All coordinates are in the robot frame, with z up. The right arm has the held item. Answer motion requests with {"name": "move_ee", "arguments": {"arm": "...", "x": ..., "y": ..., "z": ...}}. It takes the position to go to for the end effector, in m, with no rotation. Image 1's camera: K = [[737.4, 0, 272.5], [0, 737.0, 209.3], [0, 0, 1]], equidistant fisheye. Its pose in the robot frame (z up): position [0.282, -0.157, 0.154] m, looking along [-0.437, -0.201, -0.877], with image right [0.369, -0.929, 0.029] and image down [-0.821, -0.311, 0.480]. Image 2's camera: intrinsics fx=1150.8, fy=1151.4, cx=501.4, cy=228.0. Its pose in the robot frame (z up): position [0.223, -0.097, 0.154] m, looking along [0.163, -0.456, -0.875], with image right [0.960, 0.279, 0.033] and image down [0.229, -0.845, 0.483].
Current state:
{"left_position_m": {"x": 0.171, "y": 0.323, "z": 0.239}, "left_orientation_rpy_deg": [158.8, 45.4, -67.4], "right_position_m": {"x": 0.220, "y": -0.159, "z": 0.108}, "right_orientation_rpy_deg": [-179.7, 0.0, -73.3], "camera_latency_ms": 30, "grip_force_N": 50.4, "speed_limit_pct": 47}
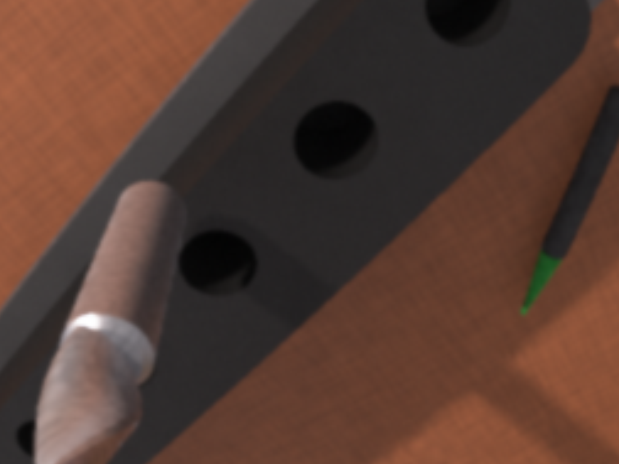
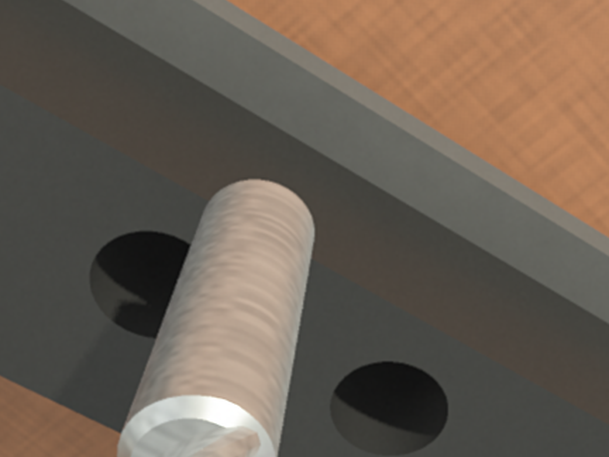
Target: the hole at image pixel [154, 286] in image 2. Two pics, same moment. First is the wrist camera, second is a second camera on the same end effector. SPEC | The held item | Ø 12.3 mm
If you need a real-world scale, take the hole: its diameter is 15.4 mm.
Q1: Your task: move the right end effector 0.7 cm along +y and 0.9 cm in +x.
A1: {"name": "move_ee", "arguments": {"arm": "right", "x": 0.229, "y": -0.152, "z": 0.108}}

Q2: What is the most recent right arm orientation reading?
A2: [-179.7, 0.0, -73.3]
